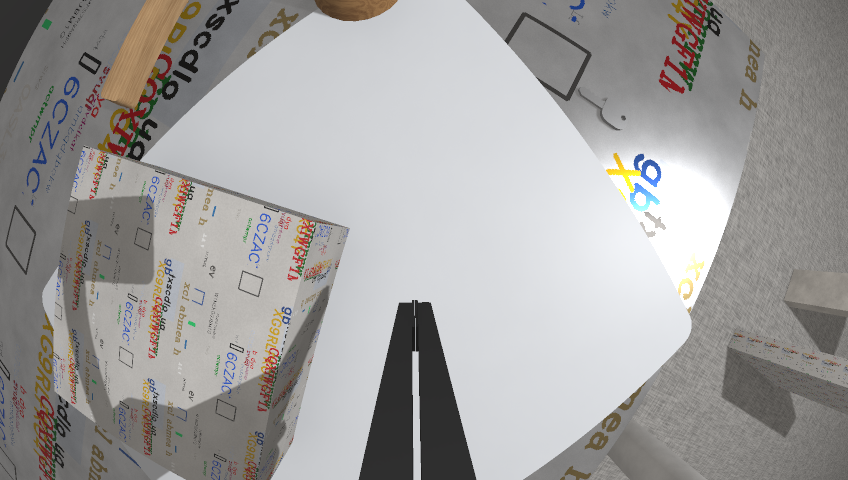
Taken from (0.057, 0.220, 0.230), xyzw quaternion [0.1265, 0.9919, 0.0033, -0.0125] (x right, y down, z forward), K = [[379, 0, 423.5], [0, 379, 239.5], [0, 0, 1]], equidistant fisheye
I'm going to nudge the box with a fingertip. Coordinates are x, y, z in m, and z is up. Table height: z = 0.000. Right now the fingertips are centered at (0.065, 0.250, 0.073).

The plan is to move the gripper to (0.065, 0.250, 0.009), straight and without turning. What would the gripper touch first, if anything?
Nothing
